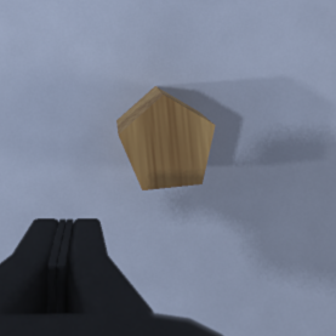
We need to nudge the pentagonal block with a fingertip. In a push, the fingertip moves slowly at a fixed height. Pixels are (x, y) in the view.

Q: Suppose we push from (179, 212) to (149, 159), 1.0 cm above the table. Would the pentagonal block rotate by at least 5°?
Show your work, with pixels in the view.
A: In the view, it goes mostly up.
The center of mass is at (163, 137).
The push's line passes left of the center of mass.
Pushing up, left of the center of mass, turns it clockwise.
Answer: Yes
